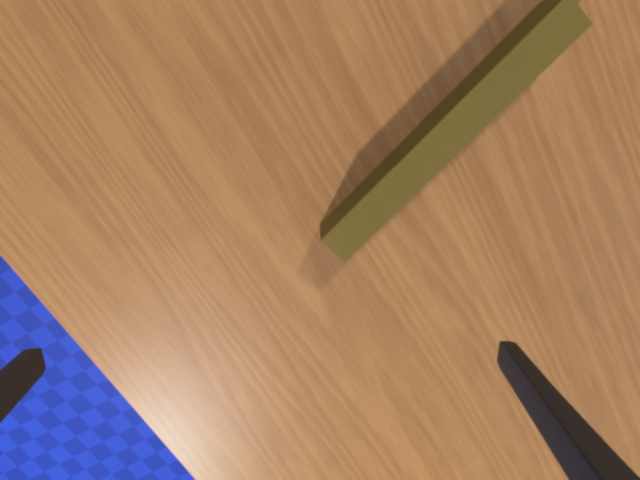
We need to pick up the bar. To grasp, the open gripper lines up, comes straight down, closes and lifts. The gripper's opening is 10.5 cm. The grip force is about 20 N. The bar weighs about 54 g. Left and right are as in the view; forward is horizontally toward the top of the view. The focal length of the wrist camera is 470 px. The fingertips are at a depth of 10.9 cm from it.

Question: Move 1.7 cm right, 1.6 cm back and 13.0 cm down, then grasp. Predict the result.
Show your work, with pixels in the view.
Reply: Open fingertips: [223, 236] and [431, 233]
Their height above the table: 1.1 cm
Way in: clear.
The fingers overlap it by 1.5 cm from their tips.
They meet a corner or a slope.
That's too steep for friction to hold.
Answer: It slips out as the fingers close.
